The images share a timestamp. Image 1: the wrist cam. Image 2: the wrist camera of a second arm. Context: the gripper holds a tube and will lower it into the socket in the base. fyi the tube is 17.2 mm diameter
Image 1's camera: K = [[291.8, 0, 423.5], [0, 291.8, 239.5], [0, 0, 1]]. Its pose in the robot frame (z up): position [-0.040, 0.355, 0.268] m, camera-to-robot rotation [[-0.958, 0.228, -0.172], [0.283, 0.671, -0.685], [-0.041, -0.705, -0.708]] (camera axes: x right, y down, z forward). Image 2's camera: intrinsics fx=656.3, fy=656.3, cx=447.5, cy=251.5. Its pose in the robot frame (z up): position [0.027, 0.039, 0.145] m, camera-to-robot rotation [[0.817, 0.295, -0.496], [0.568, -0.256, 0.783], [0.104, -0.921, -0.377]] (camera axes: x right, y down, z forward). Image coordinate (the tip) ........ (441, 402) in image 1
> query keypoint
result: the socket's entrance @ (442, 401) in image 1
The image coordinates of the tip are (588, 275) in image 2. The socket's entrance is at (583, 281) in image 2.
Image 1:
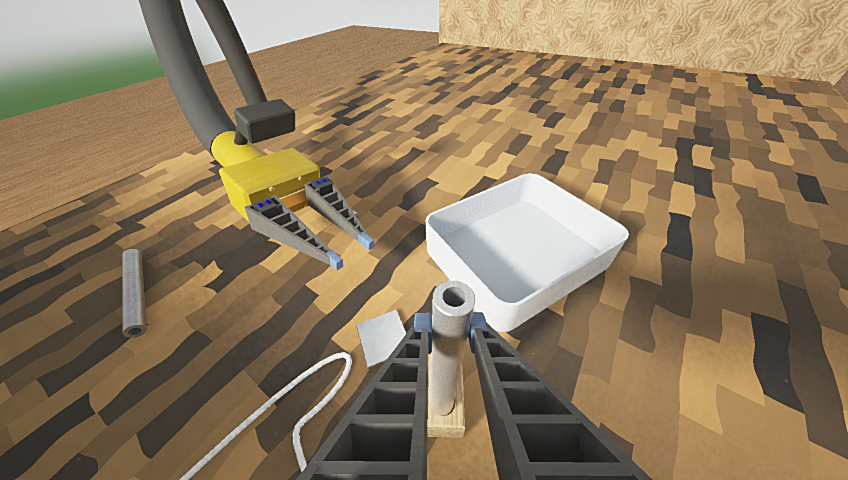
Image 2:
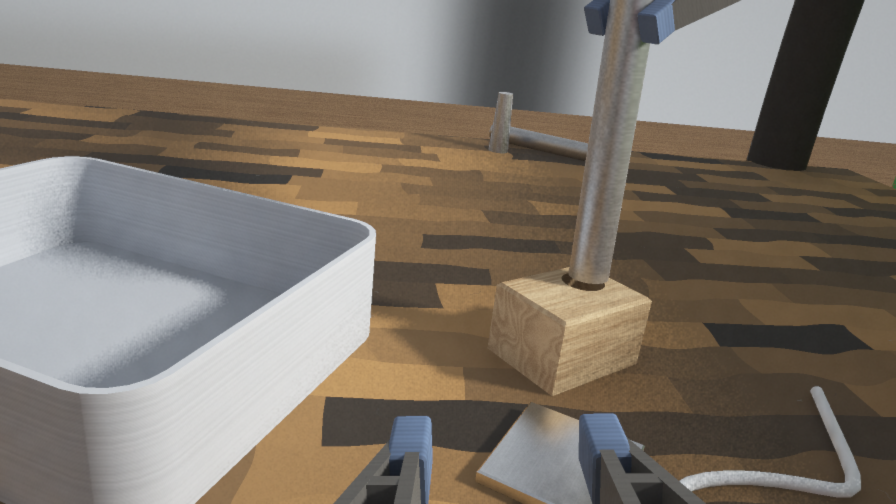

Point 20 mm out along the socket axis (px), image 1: (442, 392)
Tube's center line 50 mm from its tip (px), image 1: (444, 375)
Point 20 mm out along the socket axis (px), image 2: (591, 238)
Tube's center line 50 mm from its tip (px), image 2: (607, 162)
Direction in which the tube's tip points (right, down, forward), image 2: [-0.08, 0.93, 0.35]
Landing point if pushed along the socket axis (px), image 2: (587, 281)
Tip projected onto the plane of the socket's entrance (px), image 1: (441, 403)
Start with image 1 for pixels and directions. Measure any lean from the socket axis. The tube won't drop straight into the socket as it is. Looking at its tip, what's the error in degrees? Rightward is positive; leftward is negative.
-2.1°
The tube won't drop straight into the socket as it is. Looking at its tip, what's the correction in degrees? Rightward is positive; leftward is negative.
+2.1°
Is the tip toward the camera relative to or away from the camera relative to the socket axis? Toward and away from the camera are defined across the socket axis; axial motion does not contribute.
Toward
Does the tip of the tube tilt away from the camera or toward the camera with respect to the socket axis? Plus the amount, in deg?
Toward, 0.5°
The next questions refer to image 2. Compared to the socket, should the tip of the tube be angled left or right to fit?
Left.
